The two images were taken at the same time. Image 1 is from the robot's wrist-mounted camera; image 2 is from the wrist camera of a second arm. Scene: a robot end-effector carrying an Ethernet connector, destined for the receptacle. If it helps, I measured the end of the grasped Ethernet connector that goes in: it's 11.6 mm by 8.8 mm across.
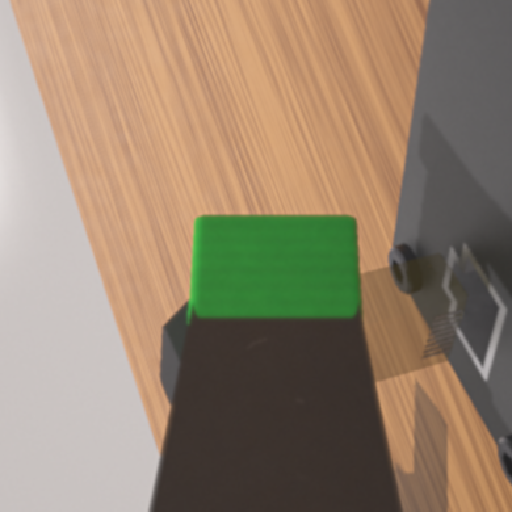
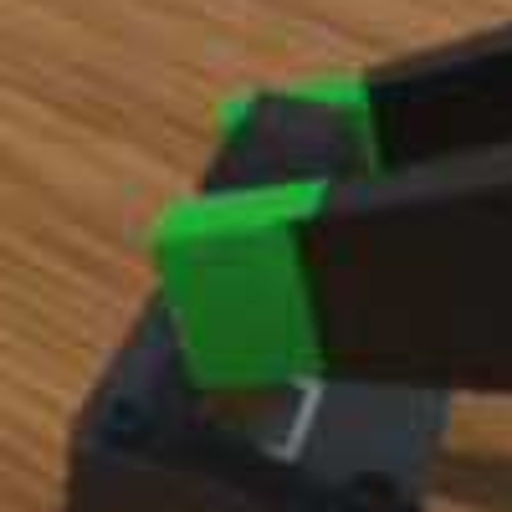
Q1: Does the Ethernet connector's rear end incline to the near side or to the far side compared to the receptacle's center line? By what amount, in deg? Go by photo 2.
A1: Far side, 6°

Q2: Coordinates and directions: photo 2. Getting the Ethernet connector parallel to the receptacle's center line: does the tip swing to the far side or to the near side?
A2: Far side

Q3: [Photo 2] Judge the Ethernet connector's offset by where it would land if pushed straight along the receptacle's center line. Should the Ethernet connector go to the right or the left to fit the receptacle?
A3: It should go to the right.

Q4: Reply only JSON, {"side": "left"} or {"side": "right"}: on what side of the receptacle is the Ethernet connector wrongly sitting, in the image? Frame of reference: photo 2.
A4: {"side": "left"}

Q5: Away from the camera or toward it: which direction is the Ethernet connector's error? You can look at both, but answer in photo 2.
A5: Toward the camera.

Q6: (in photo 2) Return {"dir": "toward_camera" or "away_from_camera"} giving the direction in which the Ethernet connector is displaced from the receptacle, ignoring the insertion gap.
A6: {"dir": "toward_camera"}
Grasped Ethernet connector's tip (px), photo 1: (445, 307)
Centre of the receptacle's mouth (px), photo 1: (475, 313)
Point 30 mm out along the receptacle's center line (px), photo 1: (220, 402)
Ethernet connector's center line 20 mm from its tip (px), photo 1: (283, 352)
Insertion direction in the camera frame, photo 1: [0.93, -0.27, 0.26]
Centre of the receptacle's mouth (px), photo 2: (268, 409)
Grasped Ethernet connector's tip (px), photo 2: (236, 402)
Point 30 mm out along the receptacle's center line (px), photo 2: (318, 164)
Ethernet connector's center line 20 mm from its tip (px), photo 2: (270, 235)
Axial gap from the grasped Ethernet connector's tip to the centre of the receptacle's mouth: 0.2 cm
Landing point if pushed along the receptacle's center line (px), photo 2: (234, 414)
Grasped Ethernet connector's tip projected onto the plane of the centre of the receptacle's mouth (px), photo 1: (458, 302)

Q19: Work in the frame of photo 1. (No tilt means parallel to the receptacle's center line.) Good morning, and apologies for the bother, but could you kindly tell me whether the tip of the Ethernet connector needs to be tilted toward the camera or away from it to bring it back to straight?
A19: Toward
